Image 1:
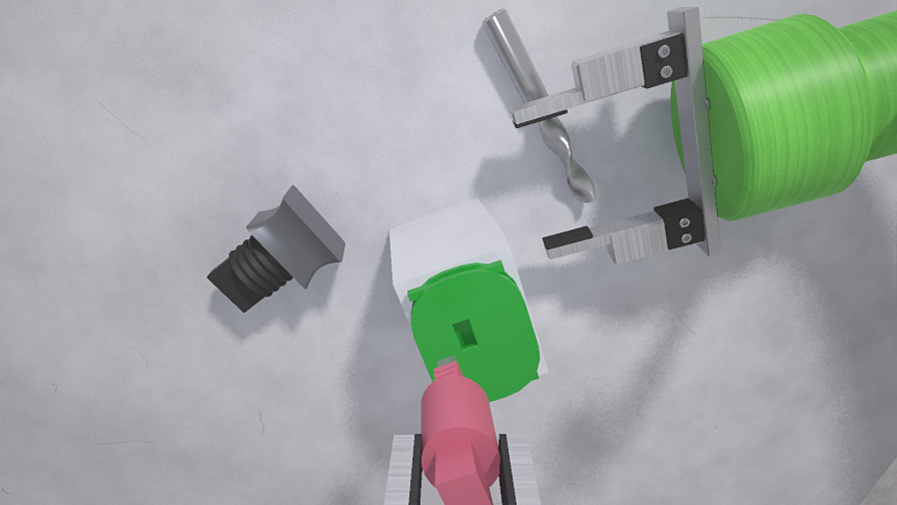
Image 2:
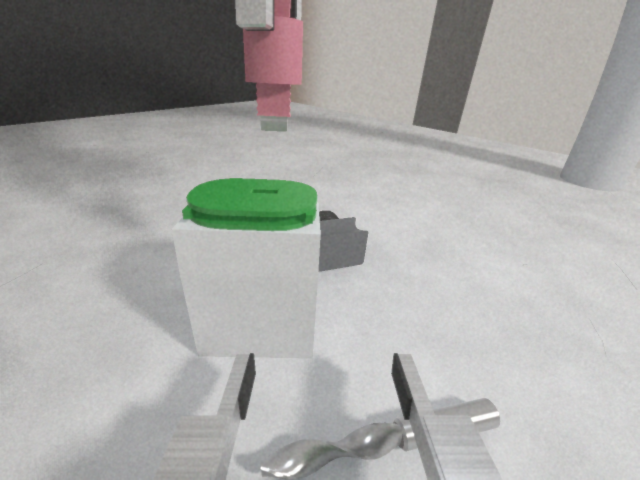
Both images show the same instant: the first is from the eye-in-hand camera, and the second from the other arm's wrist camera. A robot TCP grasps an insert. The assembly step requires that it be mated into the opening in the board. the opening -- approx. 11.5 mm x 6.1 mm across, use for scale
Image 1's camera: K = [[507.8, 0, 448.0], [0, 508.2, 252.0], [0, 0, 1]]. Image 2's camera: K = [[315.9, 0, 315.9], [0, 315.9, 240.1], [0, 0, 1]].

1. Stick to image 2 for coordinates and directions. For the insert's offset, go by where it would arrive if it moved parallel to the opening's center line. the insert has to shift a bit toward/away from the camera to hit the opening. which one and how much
toward, 5.2 mm

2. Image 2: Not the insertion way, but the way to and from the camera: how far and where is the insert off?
5.2 mm too far from the camera

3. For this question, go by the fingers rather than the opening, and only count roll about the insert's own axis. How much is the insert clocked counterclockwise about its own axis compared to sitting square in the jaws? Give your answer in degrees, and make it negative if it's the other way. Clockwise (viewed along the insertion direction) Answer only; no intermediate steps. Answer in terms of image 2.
20

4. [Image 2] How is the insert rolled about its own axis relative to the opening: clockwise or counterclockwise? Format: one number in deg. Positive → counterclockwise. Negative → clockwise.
2
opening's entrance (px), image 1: [464, 335]
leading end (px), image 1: [451, 371]
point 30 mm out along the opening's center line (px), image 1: [473, 383]
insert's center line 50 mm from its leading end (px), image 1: [464, 493]
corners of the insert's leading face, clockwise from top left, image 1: [437, 361], [453, 355], [465, 381], [449, 386]
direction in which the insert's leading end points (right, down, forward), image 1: [-0.06, -0.36, 0.93]
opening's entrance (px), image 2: [264, 190]
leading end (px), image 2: [274, 130]
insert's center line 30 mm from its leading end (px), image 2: [273, 51]
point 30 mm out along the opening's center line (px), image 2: [262, 122]
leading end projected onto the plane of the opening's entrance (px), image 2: [275, 187]
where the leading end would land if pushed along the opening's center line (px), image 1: [447, 331]

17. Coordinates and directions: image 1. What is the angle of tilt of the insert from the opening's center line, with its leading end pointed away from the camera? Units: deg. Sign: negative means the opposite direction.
0
